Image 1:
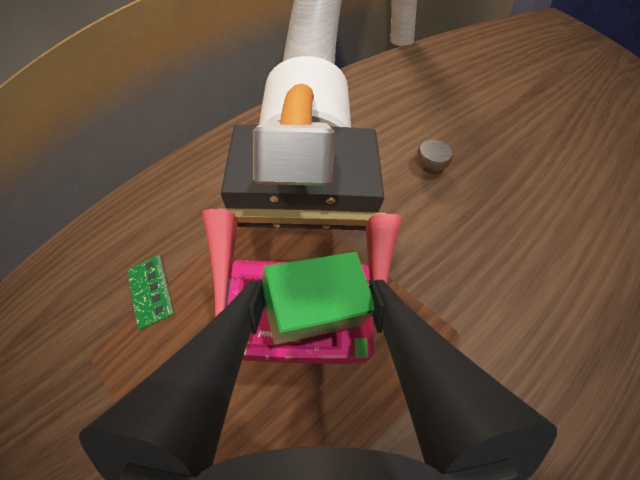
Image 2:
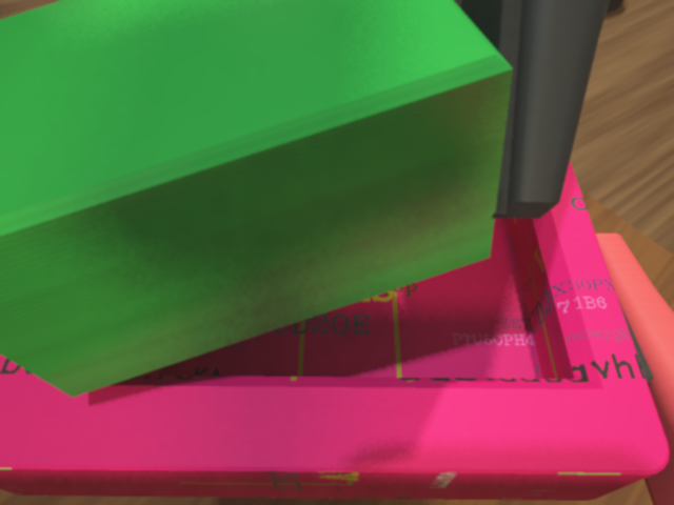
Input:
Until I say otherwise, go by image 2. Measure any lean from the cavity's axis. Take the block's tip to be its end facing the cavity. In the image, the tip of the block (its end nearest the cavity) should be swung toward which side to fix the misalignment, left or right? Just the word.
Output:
left
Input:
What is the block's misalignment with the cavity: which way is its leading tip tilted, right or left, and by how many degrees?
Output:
Right, 10 degrees
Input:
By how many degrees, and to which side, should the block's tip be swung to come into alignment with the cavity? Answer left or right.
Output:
10 degrees, left
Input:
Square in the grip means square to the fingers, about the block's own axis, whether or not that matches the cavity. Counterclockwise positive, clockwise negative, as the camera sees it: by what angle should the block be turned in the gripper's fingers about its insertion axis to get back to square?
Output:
-15°
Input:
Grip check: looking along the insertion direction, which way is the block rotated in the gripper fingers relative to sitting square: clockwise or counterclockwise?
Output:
Counterclockwise
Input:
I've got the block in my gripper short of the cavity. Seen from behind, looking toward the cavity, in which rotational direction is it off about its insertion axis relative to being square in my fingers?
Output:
Counter-clockwise
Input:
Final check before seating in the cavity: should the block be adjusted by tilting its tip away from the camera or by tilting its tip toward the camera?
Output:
It should be adjusted by tilting its tip 2° away from the camera.
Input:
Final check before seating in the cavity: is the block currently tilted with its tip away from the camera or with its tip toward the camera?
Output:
It is tilted with its tip 2° toward the camera.
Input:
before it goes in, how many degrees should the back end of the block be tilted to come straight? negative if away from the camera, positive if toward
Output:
+2°
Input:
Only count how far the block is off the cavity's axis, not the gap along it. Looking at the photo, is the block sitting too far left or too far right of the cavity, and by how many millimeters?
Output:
Too far left, 11.9 mm
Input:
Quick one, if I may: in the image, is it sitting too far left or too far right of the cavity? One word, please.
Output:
left
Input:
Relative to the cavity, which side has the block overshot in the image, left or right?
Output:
Left
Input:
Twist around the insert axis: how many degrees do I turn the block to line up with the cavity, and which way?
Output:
16°, clockwise
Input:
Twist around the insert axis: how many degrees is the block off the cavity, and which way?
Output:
16°, counterclockwise
